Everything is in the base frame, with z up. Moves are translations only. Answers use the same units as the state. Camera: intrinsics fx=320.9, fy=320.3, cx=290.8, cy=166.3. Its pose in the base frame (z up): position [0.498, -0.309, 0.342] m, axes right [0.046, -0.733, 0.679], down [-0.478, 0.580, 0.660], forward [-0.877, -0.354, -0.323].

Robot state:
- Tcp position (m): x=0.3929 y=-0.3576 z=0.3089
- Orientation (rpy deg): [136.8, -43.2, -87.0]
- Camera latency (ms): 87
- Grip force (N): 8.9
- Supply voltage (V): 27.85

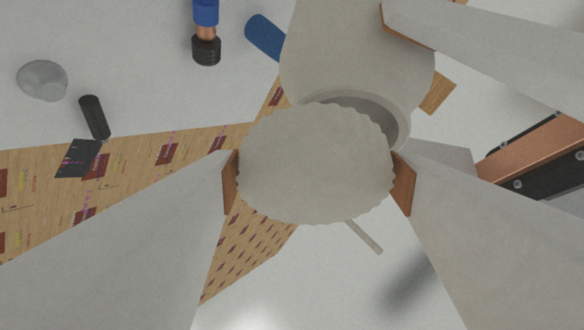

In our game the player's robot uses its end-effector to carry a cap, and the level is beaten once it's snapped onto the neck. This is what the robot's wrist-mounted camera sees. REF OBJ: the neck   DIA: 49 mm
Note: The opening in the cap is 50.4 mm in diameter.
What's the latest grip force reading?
8.9 N

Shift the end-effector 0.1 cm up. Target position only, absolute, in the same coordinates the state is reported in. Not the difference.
x=0.3929 y=-0.3576 z=0.3099

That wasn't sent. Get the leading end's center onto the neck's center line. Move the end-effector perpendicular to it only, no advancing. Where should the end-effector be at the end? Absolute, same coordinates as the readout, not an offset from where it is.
x=0.3922 y=-0.3648 z=0.3185
